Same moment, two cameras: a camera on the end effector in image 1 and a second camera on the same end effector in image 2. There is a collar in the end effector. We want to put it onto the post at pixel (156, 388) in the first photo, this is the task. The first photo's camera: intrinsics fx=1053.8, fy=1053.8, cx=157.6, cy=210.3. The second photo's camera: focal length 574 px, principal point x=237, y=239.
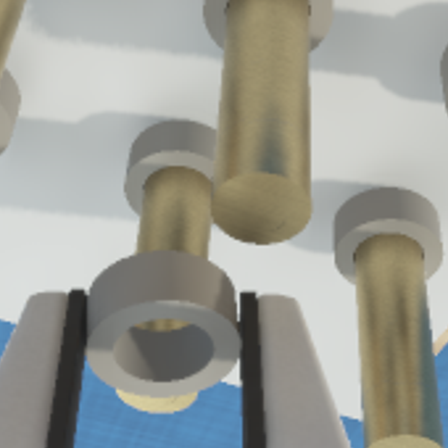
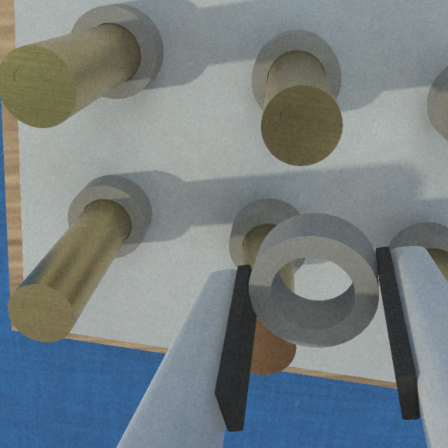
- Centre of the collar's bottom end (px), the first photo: x=161, y=300
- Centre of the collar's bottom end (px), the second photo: x=316, y=267
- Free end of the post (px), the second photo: x=301, y=126
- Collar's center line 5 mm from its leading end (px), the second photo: x=314, y=281
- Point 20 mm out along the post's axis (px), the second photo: x=305, y=161
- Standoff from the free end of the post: 2.4 mm
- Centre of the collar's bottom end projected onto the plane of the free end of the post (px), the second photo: x=316, y=261
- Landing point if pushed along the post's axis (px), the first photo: x=162, y=287

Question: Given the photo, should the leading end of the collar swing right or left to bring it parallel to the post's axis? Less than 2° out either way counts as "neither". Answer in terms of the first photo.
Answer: Right

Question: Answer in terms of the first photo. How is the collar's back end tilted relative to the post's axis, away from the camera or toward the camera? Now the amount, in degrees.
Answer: 1° toward

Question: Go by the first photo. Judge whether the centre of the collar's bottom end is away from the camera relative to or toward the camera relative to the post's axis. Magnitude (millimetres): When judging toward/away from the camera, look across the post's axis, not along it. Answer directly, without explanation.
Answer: 25.4 mm toward

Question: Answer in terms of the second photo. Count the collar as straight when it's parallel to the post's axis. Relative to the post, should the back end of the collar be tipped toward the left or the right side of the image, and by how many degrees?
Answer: Toward the right side, 7 degrees
